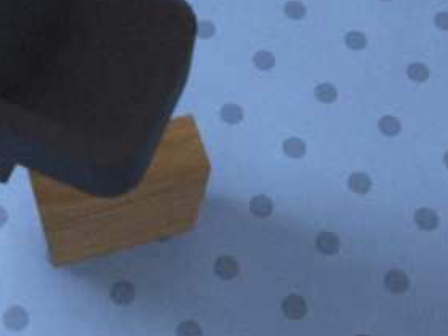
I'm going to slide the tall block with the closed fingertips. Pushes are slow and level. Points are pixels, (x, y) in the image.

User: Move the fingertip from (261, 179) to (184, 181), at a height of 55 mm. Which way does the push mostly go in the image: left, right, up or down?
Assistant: left

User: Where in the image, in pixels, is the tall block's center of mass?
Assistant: (117, 197)

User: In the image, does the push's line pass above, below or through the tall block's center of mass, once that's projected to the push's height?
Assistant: Through it

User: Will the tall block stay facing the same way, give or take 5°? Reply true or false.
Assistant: true
